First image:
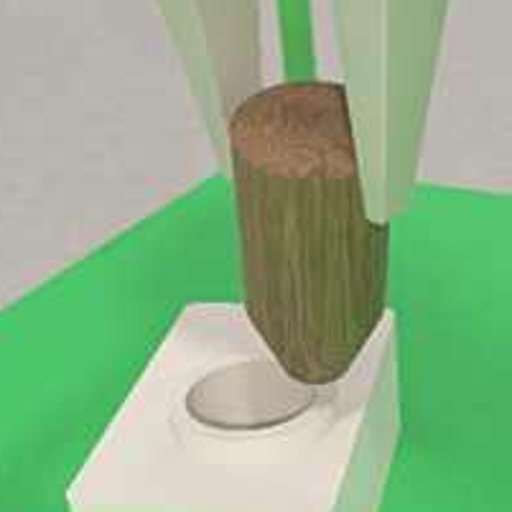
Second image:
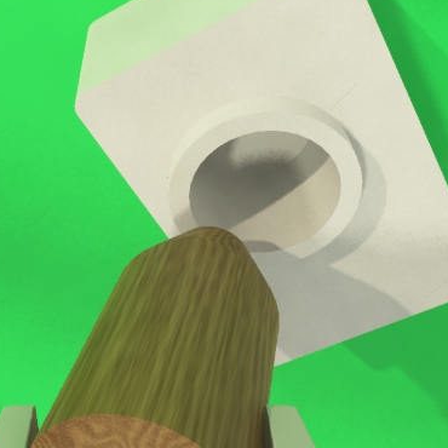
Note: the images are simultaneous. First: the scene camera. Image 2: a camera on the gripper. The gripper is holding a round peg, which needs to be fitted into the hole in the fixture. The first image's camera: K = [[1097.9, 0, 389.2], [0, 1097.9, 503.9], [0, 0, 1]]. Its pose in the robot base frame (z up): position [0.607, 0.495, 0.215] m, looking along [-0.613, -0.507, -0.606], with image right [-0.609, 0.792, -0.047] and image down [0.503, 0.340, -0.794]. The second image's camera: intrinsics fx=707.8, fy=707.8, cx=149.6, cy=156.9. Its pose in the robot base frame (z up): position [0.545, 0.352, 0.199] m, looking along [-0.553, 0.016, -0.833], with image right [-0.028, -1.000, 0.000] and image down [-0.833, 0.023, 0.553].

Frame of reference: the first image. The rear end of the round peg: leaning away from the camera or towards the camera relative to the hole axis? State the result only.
Towards

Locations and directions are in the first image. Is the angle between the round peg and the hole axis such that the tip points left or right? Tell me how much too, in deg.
Left, 3 deg

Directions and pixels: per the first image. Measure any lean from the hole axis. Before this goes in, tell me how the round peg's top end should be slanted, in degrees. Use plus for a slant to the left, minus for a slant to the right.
+3°
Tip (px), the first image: [316, 358]
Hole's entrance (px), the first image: [251, 393]
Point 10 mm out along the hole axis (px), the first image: [246, 356]
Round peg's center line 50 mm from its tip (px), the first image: [313, 177]
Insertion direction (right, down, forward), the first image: [0.05, 0.79, 0.61]
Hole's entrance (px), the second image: [264, 195]
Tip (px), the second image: [211, 260]
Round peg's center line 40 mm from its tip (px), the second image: [168, 394]
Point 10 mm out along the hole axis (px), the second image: [271, 225]
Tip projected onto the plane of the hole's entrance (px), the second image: [209, 237]
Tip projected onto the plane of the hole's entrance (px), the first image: [319, 387]
